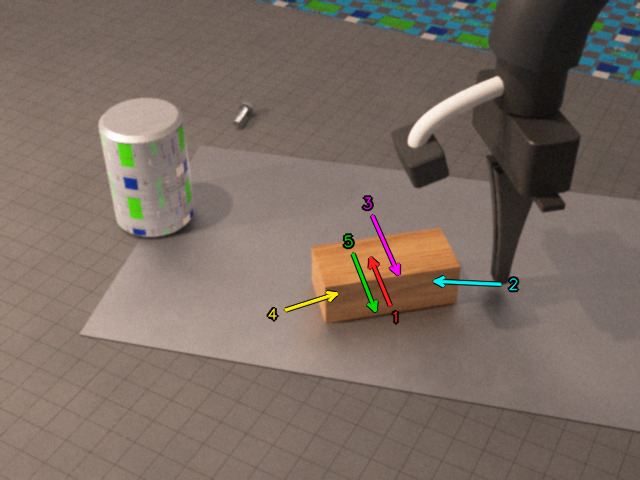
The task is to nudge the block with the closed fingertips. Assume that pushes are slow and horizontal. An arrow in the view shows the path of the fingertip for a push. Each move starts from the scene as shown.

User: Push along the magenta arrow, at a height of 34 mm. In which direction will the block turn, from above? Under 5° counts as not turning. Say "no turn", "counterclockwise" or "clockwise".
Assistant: clockwise

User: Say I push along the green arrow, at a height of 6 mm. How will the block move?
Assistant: It slides, and turns counterclockwise by about 45° (seen from above).

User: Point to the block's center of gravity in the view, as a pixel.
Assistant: (384, 274)
